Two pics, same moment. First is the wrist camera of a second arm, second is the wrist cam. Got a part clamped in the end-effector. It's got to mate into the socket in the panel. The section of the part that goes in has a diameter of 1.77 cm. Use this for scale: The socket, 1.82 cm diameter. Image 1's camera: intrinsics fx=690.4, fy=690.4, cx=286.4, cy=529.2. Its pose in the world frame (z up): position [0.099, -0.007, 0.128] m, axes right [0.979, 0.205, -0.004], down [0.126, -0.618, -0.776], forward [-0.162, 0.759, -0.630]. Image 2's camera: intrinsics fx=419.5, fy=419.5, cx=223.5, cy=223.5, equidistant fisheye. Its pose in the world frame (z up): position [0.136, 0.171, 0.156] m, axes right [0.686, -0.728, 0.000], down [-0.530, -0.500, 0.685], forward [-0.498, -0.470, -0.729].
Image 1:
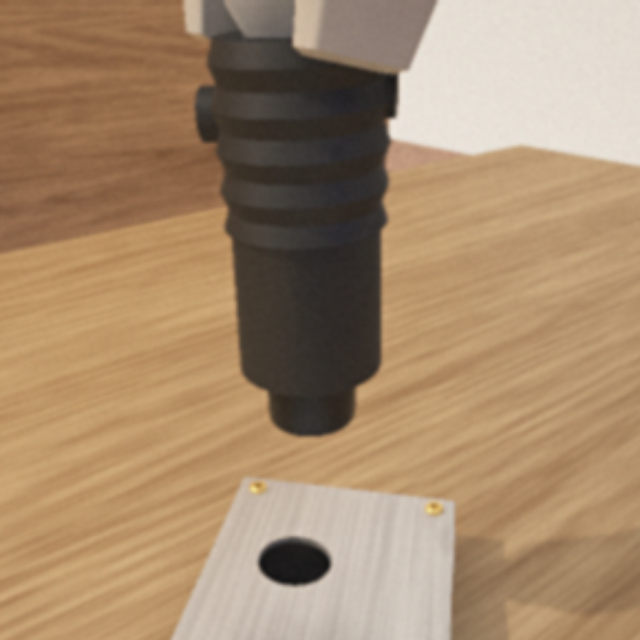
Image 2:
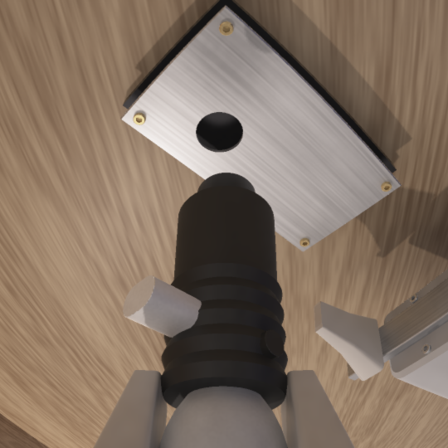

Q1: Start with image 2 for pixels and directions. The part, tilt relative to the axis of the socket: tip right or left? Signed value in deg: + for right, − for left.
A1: 1
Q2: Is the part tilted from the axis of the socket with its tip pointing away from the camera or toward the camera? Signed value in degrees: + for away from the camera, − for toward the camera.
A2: -3
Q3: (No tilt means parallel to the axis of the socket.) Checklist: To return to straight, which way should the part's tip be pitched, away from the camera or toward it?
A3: The tip should be pitched 3° away from the camera.
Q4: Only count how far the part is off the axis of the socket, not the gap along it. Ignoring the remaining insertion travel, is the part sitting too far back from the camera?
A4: No.
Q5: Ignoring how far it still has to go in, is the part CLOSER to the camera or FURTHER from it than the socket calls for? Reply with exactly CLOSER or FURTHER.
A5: CLOSER
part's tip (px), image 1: (312, 415)
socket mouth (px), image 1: (294, 560)
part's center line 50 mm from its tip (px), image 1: (302, 139)
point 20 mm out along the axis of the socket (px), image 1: (295, 493)
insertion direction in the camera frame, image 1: [0.00, 0.78, 0.63]
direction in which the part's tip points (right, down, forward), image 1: [0.05, 0.76, 0.64]
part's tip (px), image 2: (226, 193)
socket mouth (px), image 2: (219, 132)
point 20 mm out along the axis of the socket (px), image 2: (219, 162)
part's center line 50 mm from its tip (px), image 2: (224, 342)
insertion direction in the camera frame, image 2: [0.00, -0.69, 0.73]
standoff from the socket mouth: 40.4 mm
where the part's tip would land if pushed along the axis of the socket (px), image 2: (225, 127)
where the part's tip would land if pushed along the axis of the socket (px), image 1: (309, 562)
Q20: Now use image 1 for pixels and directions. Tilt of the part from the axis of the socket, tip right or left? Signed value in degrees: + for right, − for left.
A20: 3
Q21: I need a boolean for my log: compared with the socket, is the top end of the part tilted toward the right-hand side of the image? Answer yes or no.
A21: no
